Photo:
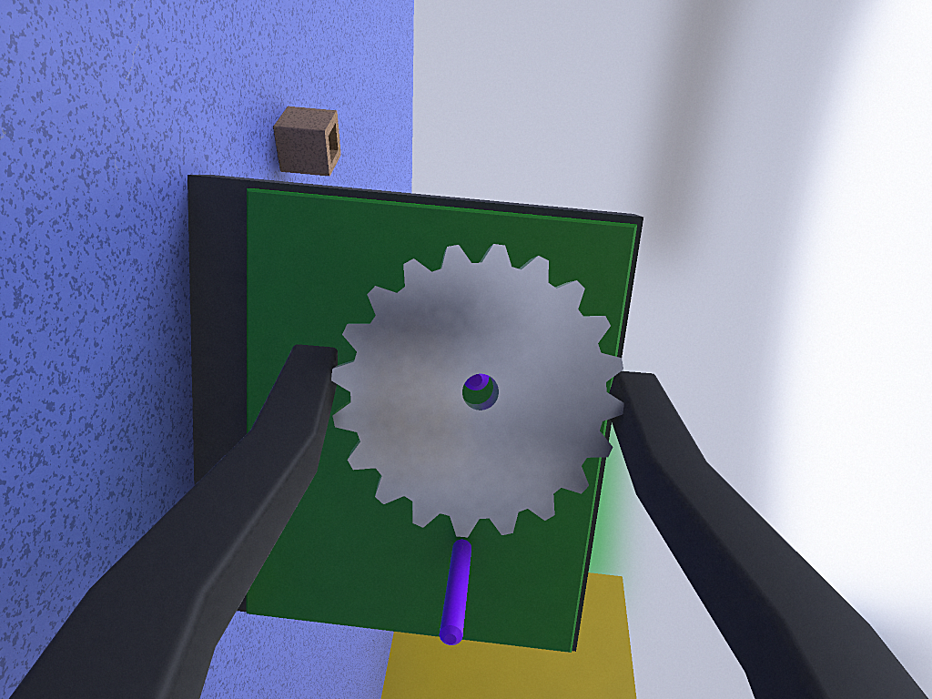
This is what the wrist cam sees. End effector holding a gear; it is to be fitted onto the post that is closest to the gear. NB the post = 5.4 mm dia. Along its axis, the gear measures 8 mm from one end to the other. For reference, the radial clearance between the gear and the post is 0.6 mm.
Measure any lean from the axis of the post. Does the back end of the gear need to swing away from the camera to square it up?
Yes

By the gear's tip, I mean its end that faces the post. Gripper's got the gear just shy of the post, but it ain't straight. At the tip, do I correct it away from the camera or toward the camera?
Toward

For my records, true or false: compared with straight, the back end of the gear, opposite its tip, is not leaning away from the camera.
True

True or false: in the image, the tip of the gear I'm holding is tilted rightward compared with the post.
False

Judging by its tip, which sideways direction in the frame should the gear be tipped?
Right

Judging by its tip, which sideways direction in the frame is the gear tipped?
Left

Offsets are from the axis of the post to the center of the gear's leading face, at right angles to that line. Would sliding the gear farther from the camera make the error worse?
No
